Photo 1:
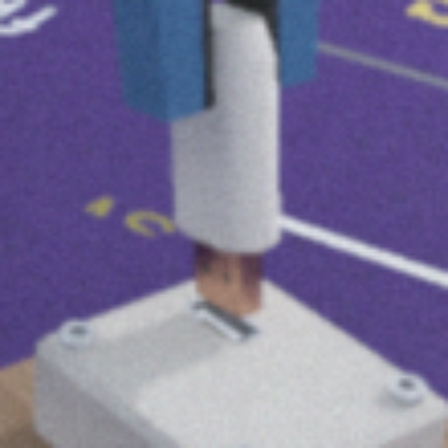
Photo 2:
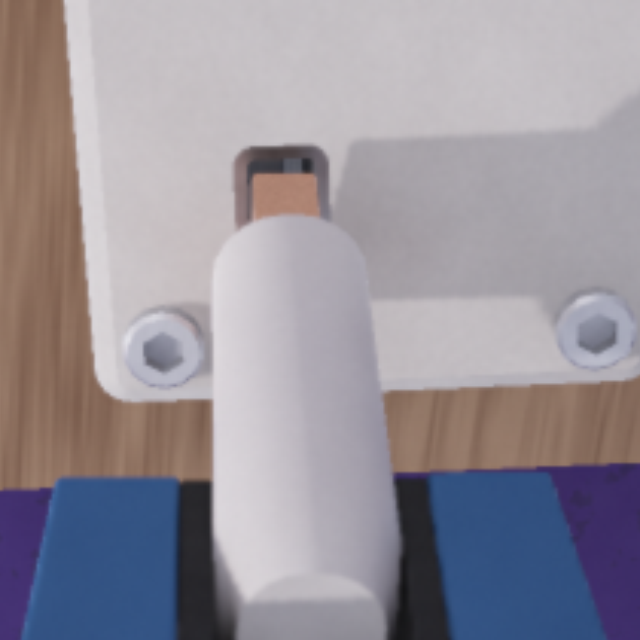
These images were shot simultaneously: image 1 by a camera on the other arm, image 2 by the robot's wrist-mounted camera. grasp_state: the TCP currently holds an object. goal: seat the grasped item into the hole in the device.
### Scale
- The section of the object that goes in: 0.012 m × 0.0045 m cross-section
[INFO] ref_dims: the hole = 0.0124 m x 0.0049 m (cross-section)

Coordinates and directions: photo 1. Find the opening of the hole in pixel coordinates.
(223, 318)
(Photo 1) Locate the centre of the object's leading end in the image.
(228, 302)
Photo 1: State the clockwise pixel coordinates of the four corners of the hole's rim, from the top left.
(187, 305), (210, 296), (261, 332), (237, 341)
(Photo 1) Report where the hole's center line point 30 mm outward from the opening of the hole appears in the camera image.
(239, 152)
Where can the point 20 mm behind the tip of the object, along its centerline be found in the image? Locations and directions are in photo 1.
(225, 185)
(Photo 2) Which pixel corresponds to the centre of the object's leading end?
(283, 247)
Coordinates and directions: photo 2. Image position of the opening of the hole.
(283, 240)
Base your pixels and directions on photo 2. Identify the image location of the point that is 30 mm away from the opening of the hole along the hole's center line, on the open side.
(297, 410)
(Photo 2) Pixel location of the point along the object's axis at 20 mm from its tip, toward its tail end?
(293, 401)
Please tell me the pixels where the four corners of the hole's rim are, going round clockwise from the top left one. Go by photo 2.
(246, 160), (314, 157), (319, 318), (253, 320)
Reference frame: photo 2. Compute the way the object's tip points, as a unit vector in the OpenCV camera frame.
[-0.02, -0.61, 0.80]
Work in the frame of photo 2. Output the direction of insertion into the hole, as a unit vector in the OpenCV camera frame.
[-0.01, -0.47, 0.88]
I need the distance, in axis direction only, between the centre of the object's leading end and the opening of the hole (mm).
3.4
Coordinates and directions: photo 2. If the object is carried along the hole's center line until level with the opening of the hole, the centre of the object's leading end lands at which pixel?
(282, 231)
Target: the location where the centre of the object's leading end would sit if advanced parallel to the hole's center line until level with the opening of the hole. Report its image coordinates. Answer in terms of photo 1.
(227, 320)
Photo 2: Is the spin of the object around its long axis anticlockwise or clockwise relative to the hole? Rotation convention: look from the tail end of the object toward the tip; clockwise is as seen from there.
Clockwise
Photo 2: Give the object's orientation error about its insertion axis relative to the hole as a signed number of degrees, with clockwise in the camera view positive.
2°
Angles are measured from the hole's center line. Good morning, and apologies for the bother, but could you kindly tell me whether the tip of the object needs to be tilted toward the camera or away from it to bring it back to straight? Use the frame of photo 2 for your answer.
Away
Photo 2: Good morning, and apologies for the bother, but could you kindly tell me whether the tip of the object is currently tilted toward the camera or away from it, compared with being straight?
Toward
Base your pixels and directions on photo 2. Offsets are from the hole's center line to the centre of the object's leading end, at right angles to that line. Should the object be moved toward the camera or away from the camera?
away from the camera
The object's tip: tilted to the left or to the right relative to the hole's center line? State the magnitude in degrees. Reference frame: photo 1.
6° right
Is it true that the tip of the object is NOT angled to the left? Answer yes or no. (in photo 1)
yes
